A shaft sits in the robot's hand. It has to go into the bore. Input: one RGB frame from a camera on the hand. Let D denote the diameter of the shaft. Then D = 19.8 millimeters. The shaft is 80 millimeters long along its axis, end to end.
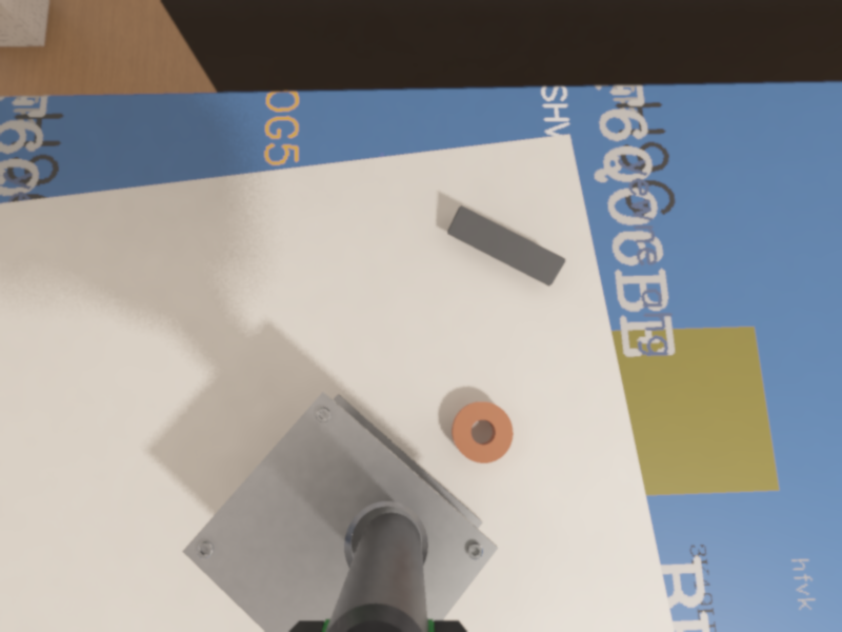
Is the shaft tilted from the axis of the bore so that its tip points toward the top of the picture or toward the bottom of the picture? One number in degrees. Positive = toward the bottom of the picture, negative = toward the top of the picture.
0
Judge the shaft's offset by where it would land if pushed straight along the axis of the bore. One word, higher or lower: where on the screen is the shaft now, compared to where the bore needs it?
higher
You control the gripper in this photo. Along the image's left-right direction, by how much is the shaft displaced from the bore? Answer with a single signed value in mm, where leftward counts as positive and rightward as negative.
-1.6 mm
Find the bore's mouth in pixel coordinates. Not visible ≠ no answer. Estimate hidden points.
(386, 545)
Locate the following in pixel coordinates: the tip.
(391, 543)
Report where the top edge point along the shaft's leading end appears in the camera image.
(391, 517)
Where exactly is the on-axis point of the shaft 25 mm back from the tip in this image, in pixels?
(387, 567)
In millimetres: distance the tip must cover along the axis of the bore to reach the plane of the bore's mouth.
0.2 mm
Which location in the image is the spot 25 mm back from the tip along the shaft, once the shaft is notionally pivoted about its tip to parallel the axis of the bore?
(387, 568)
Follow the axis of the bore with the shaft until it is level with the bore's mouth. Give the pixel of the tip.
(391, 542)
